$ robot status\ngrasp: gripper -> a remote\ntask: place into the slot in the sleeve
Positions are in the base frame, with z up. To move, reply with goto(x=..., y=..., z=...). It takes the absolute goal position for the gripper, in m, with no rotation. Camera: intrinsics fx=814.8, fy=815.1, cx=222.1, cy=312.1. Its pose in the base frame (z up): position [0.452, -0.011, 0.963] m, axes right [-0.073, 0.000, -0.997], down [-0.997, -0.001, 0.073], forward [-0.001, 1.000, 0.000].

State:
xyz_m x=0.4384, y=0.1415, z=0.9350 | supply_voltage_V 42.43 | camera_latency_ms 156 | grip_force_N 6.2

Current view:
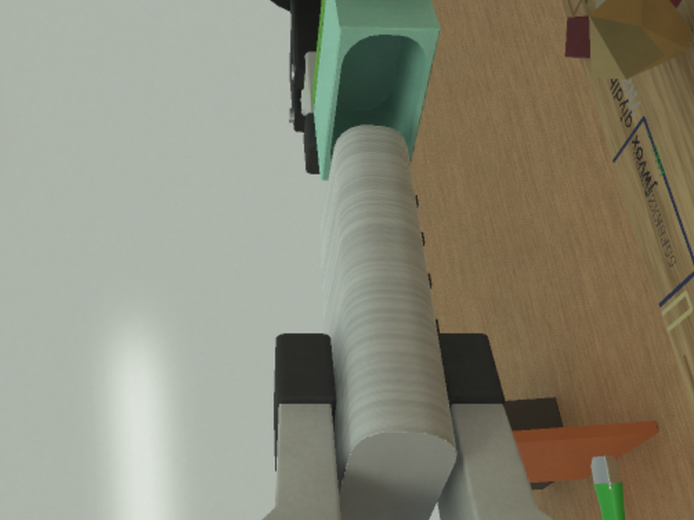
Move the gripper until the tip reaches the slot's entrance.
goto(x=0.4545, y=0.1337, z=0.9320)
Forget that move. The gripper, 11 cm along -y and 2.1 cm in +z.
goto(x=0.4384, y=0.0315, z=0.9560)
